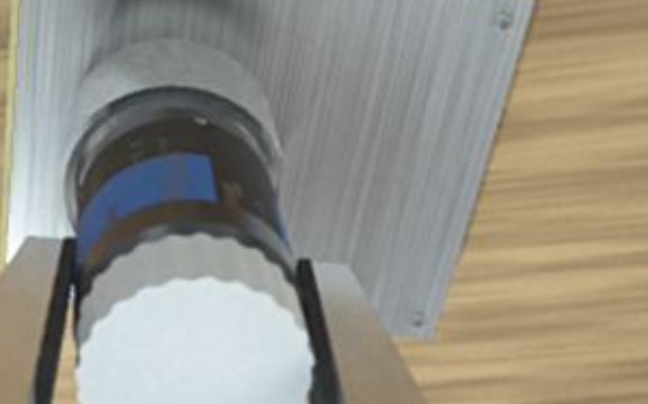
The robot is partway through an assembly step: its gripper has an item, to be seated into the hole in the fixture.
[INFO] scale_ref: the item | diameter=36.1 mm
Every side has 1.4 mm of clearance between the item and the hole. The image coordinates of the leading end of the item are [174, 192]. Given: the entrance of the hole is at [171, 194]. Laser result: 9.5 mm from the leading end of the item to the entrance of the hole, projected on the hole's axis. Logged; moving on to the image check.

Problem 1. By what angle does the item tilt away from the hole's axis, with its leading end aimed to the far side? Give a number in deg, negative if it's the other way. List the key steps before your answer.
Leading end at [174, 192]
50 mm back along its center line: [191, 347]
If it were straight, that would be at [181, 343]
The difference has a component of 4.6 px to the far side
At about 5.52 px/mm, that's 4.6 / 5.52 = 0.8 mm
Its tail end leans asin(0.8 / 50) = 1° that way, so its leading end points to the near side
Final answer: -1
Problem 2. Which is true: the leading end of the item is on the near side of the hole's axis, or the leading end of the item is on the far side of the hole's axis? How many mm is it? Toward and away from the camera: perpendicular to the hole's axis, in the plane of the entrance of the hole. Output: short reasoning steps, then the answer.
Leading end at [174, 192], hole at [171, 194]
Gap along the axis ≈ 9.5 mm
Pushed straight in, it lands at [174, 170]
Its miss has a component of 24.0 px to the near side
Scale that way ≈ 4.59 px/mm
Offset = 24.0 / 4.59 = 5.2 mm
Final answer: 5.2 mm to the near side
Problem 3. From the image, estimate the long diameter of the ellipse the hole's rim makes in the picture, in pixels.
196
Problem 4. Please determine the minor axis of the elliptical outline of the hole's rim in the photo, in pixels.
175
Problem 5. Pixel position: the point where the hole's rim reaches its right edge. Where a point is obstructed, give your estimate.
[269, 191]
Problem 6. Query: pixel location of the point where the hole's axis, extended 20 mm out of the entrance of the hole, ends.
[173, 244]
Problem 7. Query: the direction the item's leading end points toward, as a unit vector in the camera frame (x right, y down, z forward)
[-0.06, -0.54, 0.84]
